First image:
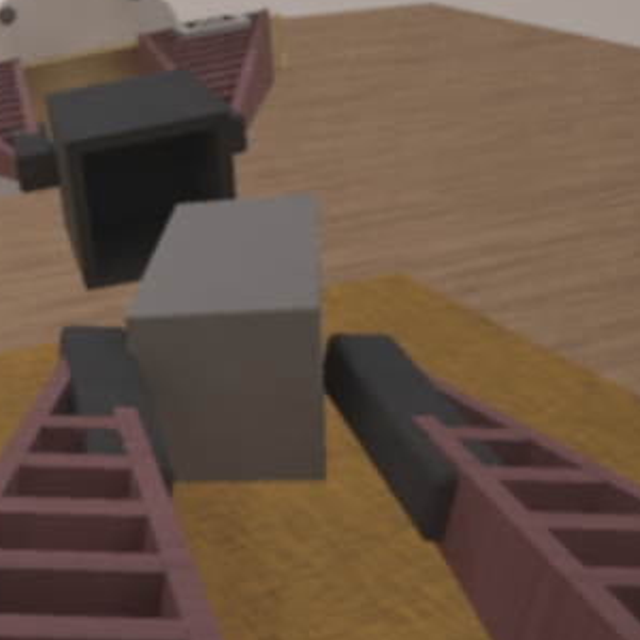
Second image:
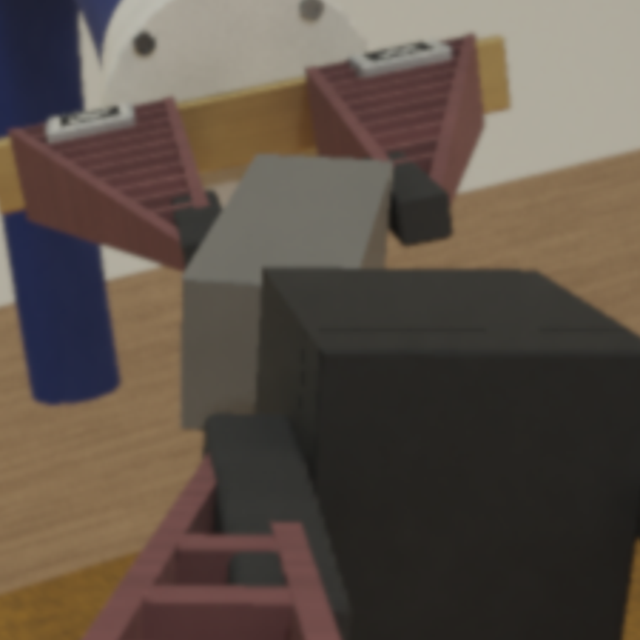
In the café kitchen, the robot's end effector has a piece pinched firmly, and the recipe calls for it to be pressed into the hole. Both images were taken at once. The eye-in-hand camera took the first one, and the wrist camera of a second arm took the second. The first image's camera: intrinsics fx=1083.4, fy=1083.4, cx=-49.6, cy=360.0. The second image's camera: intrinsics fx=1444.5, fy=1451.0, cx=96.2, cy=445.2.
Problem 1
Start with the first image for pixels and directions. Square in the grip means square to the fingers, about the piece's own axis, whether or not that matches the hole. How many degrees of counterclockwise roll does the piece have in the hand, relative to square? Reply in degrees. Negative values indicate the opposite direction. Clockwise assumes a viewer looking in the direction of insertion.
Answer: 10.9
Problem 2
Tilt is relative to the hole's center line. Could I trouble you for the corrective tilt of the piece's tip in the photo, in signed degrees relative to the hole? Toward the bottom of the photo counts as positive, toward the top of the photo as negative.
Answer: -5.7°
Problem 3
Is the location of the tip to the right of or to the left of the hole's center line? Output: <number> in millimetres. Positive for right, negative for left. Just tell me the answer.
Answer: 9
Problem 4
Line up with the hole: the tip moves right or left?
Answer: Left
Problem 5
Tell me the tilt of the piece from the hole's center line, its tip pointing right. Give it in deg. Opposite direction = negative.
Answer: 18.5
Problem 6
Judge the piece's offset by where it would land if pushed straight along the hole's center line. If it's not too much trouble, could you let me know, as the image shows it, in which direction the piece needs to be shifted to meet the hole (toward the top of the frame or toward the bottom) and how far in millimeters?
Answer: Toward the top of the frame, 1 mm
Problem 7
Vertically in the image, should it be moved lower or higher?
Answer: Higher
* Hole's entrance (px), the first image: [155, 204]
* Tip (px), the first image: [249, 263]
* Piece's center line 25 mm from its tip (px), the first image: [239, 318]
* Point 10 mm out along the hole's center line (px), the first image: [167, 226]
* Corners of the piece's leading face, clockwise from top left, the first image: [177, 204], [316, 192], [322, 322], [188, 328]
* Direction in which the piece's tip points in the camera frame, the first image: [0.29, -0.36, 0.89]
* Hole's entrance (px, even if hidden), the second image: [388, 400]
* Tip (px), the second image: [262, 363]
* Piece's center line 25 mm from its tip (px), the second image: [294, 286]
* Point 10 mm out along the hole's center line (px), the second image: [367, 373]
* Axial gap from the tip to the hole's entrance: 23 mm
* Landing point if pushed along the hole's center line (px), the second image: [295, 424]
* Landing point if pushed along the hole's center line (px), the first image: [211, 208]
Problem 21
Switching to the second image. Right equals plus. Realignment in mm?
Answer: 9 mm
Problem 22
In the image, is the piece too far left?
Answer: Yes
